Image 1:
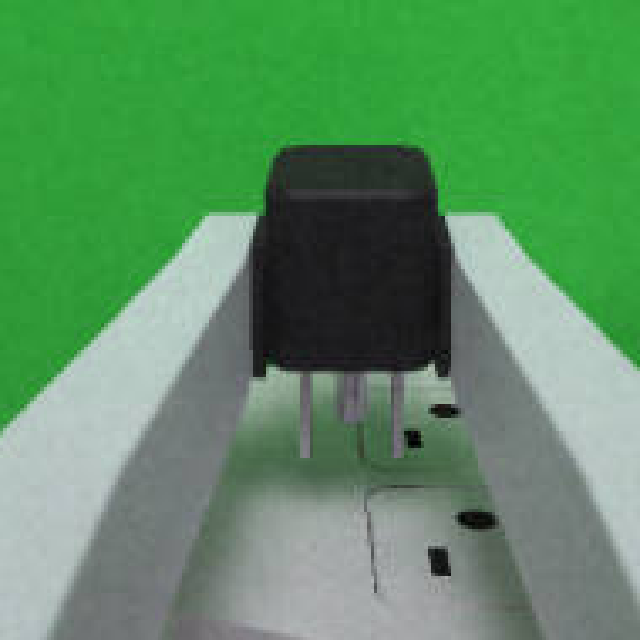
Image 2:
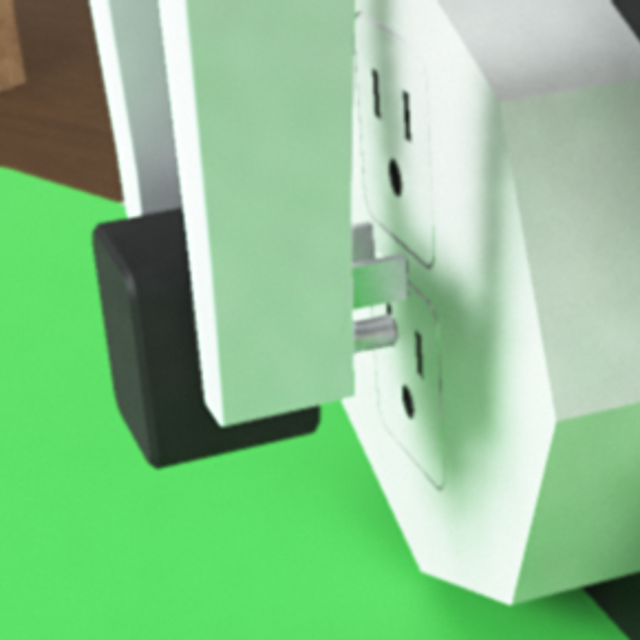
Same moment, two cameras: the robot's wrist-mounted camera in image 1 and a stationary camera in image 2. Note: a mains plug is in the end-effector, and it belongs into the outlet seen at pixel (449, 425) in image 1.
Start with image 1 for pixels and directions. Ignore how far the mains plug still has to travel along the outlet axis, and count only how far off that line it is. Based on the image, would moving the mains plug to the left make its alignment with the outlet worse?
Yes
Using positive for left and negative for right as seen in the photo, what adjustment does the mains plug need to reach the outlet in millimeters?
-15.0 mm
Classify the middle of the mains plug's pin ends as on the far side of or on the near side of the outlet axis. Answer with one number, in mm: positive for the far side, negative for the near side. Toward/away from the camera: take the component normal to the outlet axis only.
-22.5
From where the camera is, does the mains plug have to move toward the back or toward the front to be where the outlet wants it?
back
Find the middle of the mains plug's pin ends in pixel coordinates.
(351, 435)
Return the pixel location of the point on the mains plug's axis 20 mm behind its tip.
(351, 302)
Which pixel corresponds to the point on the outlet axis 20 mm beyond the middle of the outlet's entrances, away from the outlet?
(453, 307)
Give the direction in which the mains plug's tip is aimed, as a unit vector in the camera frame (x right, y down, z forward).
[0.00, 0.98, 0.18]
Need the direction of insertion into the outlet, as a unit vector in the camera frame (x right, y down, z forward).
[-0.02, 0.98, 0.18]
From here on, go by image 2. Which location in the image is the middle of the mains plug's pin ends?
(391, 292)
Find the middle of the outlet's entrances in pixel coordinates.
(405, 368)
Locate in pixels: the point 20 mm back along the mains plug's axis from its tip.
(258, 319)
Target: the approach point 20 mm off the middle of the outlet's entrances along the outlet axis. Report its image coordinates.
(286, 394)
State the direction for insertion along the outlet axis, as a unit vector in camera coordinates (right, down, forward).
[0.93, -0.23, 0.28]
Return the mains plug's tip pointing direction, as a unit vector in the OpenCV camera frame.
[0.93, -0.23, 0.29]
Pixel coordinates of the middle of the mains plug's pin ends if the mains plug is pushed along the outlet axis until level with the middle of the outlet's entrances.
(441, 282)
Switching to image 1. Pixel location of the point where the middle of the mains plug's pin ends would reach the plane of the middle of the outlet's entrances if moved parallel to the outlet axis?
(350, 485)
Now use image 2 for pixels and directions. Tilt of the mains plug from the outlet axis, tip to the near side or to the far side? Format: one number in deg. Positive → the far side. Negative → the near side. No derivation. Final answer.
1
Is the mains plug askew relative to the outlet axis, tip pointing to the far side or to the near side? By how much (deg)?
far side, 1 degree
